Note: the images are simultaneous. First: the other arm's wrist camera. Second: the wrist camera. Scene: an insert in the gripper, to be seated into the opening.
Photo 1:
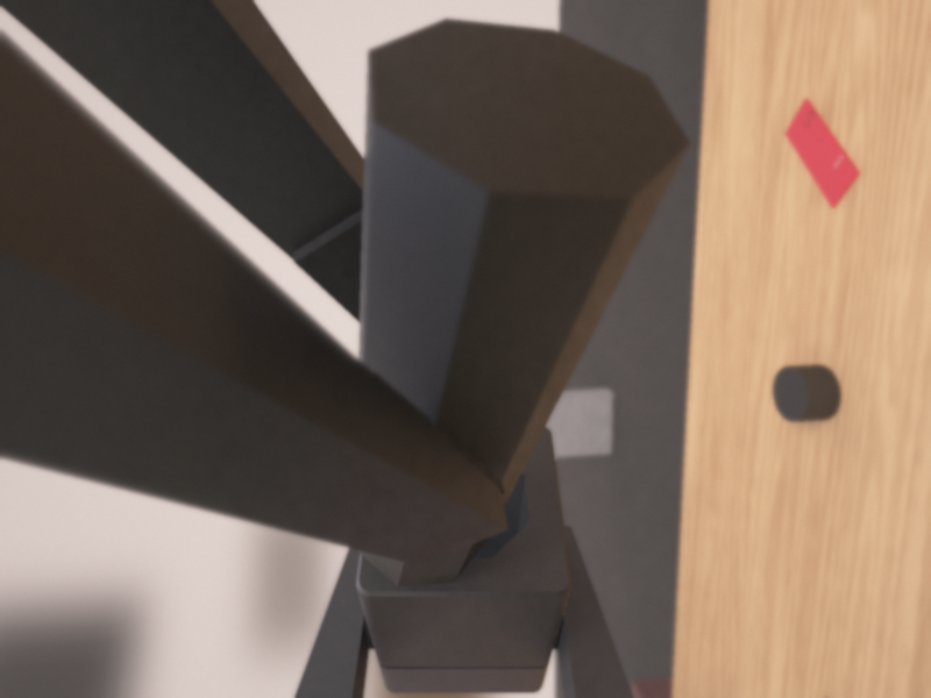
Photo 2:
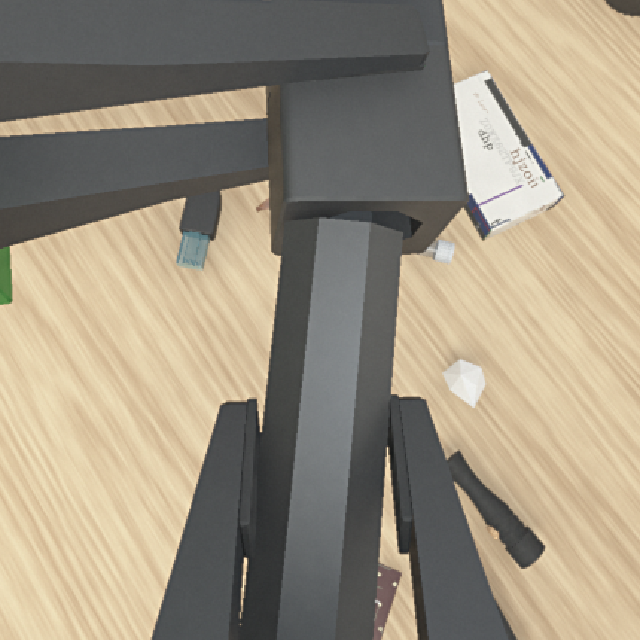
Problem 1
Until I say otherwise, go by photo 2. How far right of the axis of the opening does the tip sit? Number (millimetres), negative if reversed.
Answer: -2.5
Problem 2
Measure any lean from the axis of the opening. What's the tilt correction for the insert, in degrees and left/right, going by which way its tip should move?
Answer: 9° left
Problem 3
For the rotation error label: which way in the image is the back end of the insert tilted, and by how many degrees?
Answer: Left, 9°
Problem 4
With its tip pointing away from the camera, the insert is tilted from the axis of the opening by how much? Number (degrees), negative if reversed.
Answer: -7
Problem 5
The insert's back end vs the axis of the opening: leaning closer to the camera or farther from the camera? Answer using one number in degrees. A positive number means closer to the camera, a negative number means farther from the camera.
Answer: -7
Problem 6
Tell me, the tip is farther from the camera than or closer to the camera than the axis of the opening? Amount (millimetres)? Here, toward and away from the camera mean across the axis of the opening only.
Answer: closer, 5.5 mm
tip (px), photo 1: x=420, y=517
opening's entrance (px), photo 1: x=463, y=498
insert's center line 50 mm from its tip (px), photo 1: x=523, y=109
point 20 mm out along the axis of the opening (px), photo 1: x=463, y=385
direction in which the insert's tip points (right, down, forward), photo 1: [-0.15, 0.61, 0.78]
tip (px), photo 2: x=343, y=231
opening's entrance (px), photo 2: x=362, y=230
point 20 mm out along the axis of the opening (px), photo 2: x=374, y=382
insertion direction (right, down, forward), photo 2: [-0.06, -0.93, 0.36]
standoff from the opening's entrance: 1.7 mm
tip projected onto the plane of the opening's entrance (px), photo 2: x=342, y=218
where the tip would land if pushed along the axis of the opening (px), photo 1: x=421, y=525
